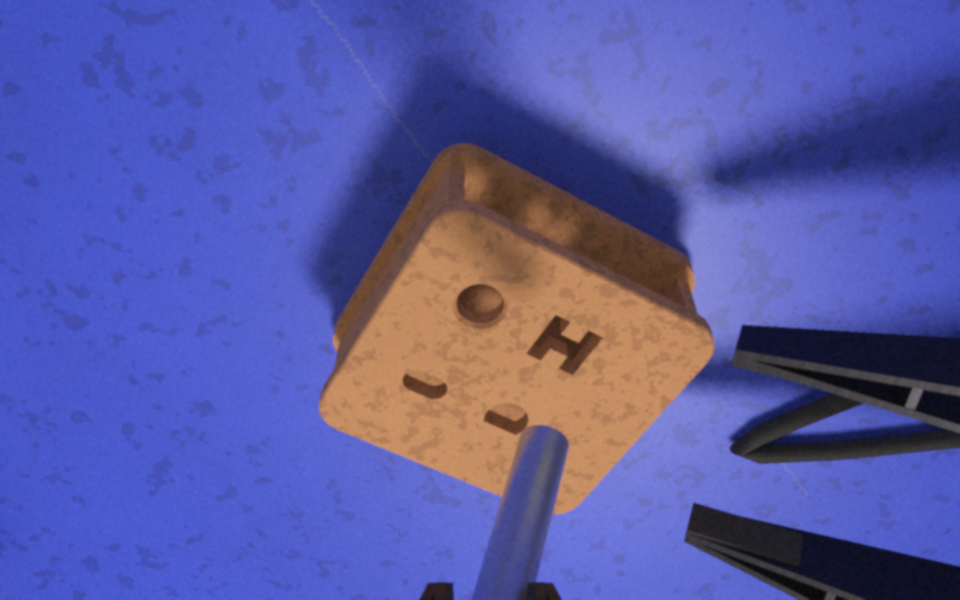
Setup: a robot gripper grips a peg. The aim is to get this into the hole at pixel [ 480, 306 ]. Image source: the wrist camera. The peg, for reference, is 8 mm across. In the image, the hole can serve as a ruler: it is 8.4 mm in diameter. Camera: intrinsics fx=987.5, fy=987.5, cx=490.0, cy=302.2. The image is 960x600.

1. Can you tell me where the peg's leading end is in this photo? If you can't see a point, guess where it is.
(544, 441)
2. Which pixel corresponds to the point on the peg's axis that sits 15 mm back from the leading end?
(523, 518)
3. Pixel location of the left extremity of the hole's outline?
(456, 306)
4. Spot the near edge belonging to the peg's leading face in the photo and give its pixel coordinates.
(543, 425)
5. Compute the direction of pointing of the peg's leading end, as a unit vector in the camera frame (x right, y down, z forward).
[0.24, -0.65, 0.72]
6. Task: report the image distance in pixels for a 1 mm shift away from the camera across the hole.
4.7
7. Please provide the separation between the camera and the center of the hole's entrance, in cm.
17.2 cm
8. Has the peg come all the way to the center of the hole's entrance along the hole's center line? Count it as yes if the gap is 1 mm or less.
No
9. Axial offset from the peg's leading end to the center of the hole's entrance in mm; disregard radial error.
24.6 mm
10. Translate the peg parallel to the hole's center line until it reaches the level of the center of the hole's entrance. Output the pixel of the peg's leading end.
(538, 347)
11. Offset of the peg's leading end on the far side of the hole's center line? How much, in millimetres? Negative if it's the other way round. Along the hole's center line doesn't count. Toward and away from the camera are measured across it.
+9.4
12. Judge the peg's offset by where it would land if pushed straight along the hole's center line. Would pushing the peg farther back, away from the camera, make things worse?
Yes
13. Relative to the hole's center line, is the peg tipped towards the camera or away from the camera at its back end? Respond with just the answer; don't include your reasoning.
Away
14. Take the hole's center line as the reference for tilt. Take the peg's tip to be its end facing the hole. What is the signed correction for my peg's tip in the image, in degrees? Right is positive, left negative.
-14°
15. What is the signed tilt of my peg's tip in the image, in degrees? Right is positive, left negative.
14°
